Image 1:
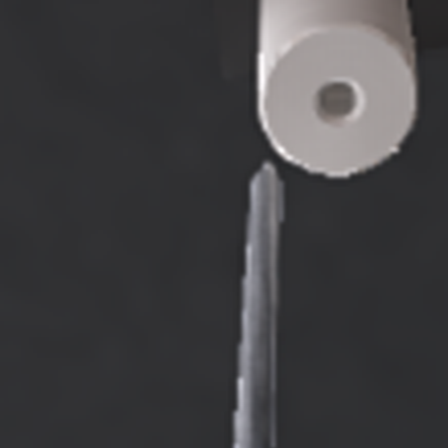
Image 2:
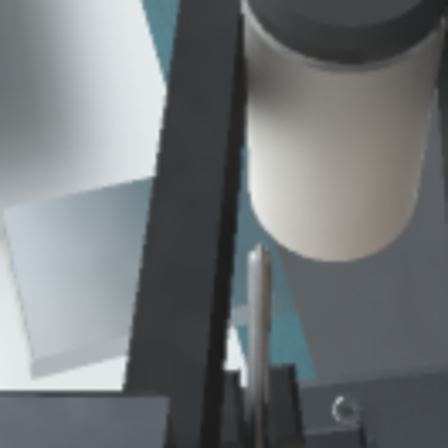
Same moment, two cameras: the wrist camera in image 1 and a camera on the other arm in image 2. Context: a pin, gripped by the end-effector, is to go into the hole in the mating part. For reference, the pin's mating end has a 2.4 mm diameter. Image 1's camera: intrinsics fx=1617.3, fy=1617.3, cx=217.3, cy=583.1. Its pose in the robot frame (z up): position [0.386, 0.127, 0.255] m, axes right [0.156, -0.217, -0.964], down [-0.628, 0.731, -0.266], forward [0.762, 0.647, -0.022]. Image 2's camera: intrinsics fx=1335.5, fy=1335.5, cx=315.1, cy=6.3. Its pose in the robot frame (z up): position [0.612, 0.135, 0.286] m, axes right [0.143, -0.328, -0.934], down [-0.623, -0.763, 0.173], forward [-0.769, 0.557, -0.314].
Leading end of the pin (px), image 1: (267, 163)
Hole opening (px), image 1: (339, 102)
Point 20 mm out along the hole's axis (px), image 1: (346, 216)
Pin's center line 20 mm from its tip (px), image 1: (260, 305)
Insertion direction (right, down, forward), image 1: [0.03, -0.66, 0.75]
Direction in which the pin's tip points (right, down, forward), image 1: [0.05, -0.70, 0.72]
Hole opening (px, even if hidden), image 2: (333, 187)
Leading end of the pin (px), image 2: (261, 244)
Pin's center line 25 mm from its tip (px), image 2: (258, 342)
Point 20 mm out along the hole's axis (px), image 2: (326, 290)
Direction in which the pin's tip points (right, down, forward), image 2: [0.04, -0.55, -0.83]
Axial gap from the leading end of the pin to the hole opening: 10.3 mm
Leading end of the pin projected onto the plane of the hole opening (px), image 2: (259, 187)
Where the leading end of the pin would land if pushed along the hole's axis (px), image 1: (268, 107)

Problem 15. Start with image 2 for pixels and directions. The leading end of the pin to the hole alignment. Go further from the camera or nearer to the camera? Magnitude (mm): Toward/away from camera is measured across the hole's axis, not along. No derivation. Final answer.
Further, 0.2 mm

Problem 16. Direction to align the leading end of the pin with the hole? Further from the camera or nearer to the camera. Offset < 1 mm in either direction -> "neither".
neither

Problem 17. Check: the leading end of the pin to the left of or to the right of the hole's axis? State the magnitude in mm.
Left, 6.1 mm

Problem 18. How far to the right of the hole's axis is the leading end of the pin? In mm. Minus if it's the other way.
-6.1

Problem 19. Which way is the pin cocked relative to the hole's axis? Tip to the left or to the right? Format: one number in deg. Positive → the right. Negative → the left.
1

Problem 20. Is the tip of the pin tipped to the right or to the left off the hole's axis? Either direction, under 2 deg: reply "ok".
ok

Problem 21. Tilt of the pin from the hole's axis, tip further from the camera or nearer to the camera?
Nearer

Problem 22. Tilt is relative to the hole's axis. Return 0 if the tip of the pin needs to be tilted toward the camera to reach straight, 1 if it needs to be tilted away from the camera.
1
